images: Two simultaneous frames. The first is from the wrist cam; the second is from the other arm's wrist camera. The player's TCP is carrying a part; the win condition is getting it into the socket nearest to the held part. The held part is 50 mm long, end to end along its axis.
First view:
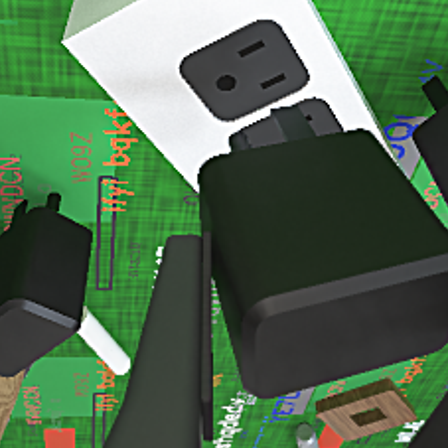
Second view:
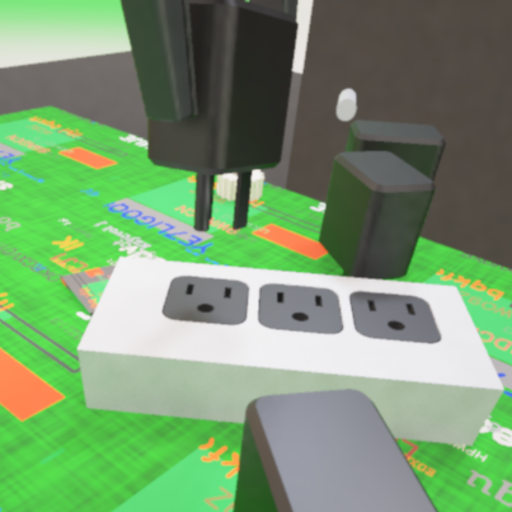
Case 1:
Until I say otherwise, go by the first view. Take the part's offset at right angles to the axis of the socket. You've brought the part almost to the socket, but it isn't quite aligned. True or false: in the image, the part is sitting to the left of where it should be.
False
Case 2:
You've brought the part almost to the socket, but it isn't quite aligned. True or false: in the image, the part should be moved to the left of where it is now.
True
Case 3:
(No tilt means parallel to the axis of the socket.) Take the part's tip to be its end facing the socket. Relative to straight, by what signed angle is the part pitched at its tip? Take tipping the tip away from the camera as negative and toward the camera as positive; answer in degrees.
-3°
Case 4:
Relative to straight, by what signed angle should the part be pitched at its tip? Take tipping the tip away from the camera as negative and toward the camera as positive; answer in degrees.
+3°
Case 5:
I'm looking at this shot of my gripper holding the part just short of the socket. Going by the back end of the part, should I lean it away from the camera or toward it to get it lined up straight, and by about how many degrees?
Away from the camera, 3°
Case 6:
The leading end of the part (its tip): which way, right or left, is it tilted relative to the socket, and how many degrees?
Left, 10°
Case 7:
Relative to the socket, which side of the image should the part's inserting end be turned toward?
Right
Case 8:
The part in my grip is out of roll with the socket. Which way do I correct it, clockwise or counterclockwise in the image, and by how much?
Counterclockwise, by 29°.
